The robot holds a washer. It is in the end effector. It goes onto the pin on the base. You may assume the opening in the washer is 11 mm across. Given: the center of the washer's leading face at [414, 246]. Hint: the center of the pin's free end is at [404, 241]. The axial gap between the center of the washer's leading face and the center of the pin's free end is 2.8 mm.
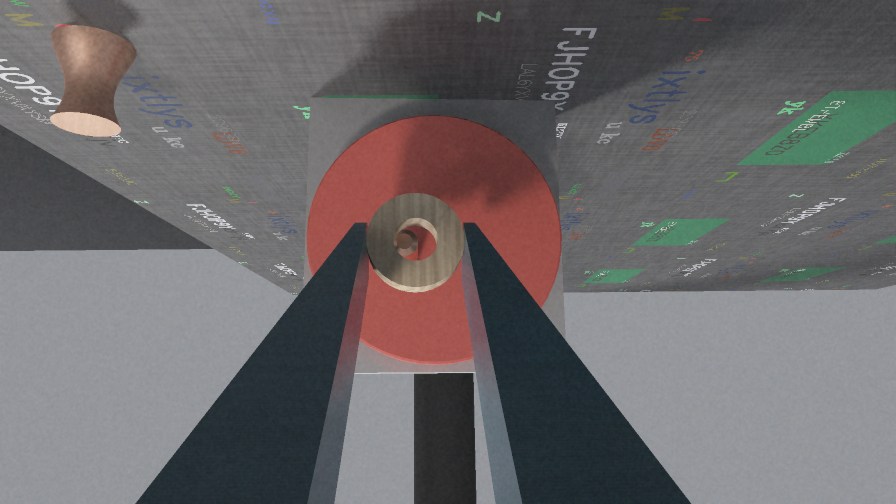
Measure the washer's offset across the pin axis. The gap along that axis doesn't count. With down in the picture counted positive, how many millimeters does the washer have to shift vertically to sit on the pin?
-1.9 mm

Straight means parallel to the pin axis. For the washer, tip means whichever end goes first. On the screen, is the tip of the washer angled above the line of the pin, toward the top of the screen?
No

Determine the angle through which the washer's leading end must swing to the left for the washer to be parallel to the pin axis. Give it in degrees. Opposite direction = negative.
-2

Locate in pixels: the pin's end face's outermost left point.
[396, 241]

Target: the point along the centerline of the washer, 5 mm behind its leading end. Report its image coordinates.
[415, 240]

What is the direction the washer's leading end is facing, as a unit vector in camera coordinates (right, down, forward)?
[-0.08, 0.27, 0.96]

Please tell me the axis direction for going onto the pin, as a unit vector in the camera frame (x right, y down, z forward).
[-0.05, 0.20, 0.98]

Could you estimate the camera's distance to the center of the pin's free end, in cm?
16.9 cm

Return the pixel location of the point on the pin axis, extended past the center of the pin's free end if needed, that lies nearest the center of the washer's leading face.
[404, 238]

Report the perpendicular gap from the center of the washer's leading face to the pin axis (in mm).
3.3

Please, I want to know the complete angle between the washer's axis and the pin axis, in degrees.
4
